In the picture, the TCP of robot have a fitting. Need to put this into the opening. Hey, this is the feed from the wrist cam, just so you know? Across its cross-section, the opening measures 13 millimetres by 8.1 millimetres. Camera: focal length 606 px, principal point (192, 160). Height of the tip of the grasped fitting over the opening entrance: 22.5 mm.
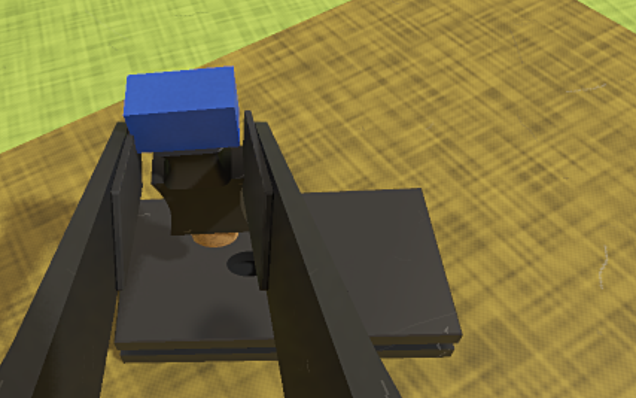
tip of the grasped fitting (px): (215, 235)
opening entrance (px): (249, 263)
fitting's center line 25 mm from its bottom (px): (202, 183)
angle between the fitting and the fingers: 57°
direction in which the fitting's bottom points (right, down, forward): [0.14, 0.55, 0.82]
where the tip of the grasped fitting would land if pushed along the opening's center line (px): (220, 279)

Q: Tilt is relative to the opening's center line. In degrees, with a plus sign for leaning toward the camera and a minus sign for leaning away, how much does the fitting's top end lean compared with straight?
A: +6°

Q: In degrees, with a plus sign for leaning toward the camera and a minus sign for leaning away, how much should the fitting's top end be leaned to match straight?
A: -6°

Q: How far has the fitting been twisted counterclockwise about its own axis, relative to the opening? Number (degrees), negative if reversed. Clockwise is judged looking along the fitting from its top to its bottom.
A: -1

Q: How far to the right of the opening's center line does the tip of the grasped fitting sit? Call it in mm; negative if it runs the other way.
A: -8.4

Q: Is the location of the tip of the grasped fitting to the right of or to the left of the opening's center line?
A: left

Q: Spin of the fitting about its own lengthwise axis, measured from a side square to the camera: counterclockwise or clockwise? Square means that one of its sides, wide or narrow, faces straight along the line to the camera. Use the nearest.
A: clockwise

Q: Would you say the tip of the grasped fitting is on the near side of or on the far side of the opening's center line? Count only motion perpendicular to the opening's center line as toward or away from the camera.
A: near side

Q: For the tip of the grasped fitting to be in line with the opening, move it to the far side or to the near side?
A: far side
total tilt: 7°
